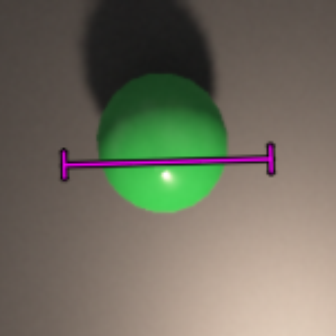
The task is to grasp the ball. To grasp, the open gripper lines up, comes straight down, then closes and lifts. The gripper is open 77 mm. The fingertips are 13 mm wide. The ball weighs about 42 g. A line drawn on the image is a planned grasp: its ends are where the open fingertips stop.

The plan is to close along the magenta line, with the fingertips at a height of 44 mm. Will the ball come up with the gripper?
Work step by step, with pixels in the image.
Open fingertips: [64, 165] and [270, 158]
Way in: clear.
The fingers overlap it by 7 mm from their tips.
They meet a corner or a slope.
That's too steep for friction to hold.
Answer: No
